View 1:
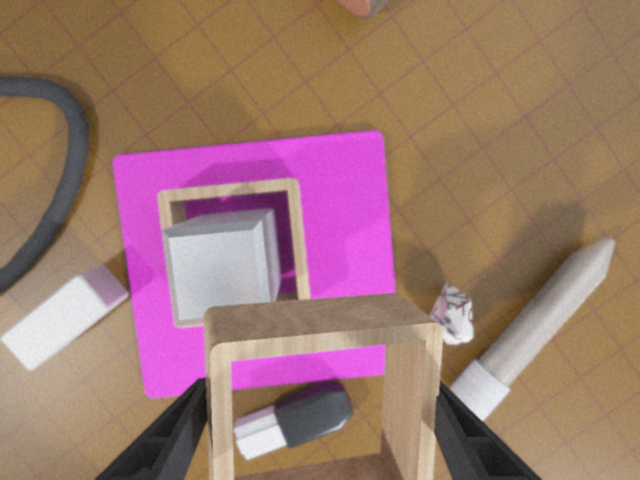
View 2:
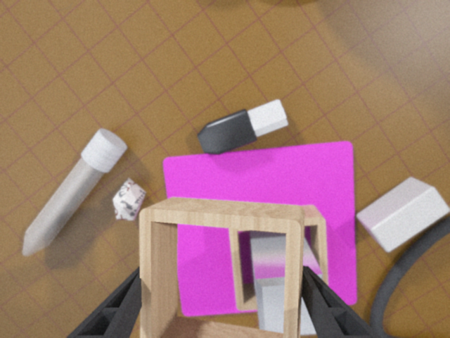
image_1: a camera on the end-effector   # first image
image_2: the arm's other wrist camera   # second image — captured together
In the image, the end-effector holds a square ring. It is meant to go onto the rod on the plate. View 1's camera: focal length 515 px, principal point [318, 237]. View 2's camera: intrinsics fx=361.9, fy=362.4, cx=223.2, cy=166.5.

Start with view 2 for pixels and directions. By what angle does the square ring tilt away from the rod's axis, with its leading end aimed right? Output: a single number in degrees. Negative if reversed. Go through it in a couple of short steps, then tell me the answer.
Leading end at [231, 269]
10 mm back along its center line: [222, 282]
If it were straight, that would be at [231, 286]
The difference has a component of 8.0 px left
At about 3.6 px/mm, that's 8.0 / 3.6 = 2.2 mm
Its tail end leans asin(2.2 / 10) = 13° that way, so its leading end points right
Final answer: 13

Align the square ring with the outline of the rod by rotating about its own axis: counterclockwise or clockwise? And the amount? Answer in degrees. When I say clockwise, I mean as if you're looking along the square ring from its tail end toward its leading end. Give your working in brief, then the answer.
Across its leading end, its midline runs from [168, 261] to [302, 277]
Matched to the rod, that would run from [168, 267] to [302, 270]
So it's rolled about 5° clockwise
Final answer: Counterclockwise, 5°

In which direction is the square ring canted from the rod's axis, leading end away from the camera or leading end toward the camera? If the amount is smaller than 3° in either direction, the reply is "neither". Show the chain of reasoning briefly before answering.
Leading end at [231, 269]
10 mm back along its center line: [222, 282]
If it were straight, that would be at [231, 286]
The difference has a component of 4.6 px toward the camera
At about 3.33 px/mm, that's 4.6 / 3.33 = 1.4 mm
Its tail end leans asin(1.4 / 10) = 8° that way, so its leading end points away from the camera
Final answer: Away

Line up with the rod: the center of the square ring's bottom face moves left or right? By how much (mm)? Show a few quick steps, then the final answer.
Leading end at [231, 269], rod at [291, 310]
Gap along the axis ≈ 14.3 mm
Pushed straight on, it lands at [232, 249]
Its miss has a component of 49.8 px left
Scale that way ≈ 2.88 px/mm
Offset = 49.8 / 2.88 = 17.3 mm
Final answer: Right, 17.3 mm

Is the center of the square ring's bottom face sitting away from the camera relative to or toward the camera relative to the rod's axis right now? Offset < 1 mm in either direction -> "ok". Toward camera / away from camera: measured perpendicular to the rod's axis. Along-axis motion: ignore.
Toward

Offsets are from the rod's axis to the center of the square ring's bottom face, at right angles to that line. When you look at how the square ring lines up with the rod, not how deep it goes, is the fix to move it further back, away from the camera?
Yes
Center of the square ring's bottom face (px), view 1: [306, 391]
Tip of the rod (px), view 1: [216, 275]
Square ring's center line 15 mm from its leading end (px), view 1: [326, 431]
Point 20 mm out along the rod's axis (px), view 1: [198, 294]
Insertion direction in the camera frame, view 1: [-0.03, -0.11, 0.99]
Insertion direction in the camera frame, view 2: [0.03, -0.20, 0.98]
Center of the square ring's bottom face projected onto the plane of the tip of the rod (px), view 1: [306, 367]

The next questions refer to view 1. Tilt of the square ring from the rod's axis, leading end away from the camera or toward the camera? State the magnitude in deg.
Toward, 2°

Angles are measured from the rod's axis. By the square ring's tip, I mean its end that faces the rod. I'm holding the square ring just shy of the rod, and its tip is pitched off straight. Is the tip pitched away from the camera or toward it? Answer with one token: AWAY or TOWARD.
TOWARD
